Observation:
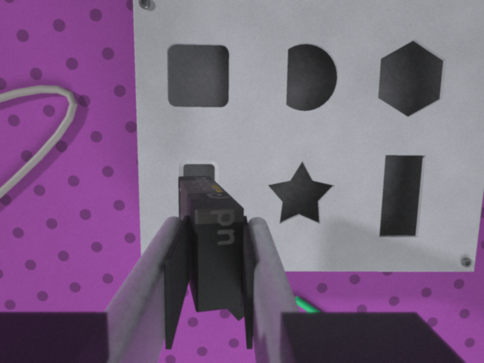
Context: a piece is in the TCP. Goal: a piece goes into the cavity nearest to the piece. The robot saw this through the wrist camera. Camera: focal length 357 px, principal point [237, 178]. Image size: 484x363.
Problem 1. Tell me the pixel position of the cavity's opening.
[198, 195]
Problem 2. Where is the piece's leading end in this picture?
[194, 210]
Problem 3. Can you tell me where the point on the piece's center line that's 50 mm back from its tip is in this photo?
[216, 254]
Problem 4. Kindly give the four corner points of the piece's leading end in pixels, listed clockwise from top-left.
[179, 177], [208, 177], [208, 241], [180, 243]
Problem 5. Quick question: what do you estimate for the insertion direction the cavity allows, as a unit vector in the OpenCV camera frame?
[-0.02, -0.15, 0.99]
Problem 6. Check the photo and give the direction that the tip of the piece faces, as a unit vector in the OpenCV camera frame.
[-0.24, -0.17, 0.96]
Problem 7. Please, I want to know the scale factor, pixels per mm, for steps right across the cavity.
2.0
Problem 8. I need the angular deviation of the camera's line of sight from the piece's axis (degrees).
16°
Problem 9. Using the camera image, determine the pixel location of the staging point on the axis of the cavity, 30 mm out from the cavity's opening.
[192, 209]
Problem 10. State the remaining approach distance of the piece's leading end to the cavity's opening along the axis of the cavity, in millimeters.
Unclear when looking along the axis: roughly 25 to 44 mm. A side view would settle it.
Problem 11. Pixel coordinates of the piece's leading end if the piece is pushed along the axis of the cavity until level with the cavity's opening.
[200, 194]
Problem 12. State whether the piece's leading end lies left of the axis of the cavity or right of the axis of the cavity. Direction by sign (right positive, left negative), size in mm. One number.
1.1
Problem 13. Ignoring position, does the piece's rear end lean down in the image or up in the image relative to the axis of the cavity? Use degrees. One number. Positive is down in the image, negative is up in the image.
1
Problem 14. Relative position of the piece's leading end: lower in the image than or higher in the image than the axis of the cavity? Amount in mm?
Higher, 0.6 mm
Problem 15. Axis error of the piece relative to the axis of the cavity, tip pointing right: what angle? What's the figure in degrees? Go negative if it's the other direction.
-13
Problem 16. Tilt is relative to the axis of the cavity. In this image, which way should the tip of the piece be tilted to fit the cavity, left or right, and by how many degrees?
Right, 13 degrees
